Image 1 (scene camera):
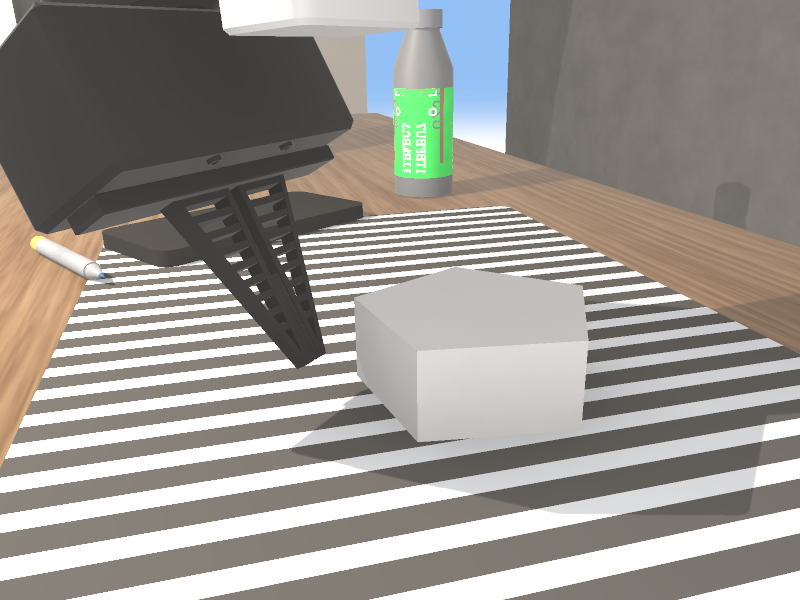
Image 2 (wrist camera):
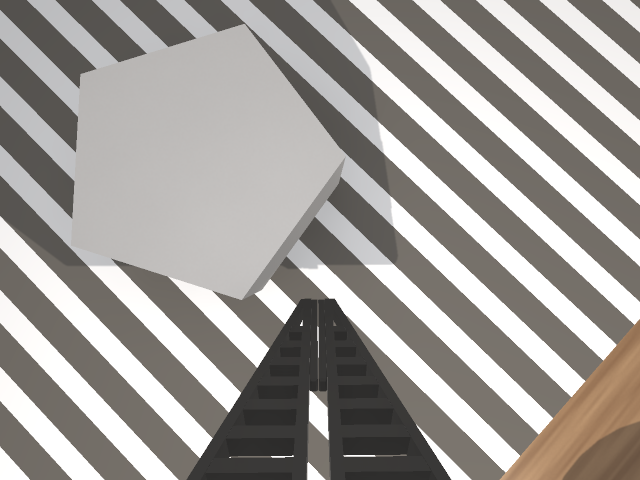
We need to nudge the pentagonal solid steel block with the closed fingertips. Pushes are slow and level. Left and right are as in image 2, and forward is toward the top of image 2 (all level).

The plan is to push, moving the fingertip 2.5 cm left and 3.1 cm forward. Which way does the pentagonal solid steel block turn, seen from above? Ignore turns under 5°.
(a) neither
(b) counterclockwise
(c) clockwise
a

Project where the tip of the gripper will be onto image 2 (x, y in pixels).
[247, 213]

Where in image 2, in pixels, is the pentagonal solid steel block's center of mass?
[215, 172]

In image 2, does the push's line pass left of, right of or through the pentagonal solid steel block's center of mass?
Through it
